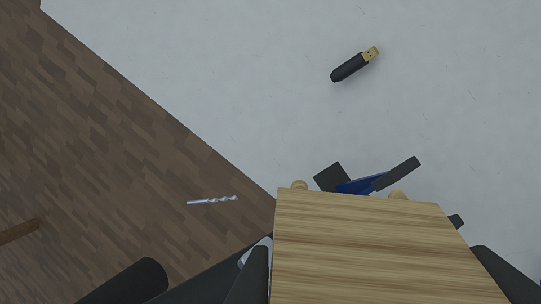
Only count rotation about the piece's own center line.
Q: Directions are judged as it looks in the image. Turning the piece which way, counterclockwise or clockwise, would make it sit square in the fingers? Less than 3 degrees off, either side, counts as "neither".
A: counterclockwise
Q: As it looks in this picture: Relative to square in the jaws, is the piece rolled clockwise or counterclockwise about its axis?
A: clockwise
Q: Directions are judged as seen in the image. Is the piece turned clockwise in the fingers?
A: yes
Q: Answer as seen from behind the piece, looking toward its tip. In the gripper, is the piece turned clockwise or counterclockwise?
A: clockwise
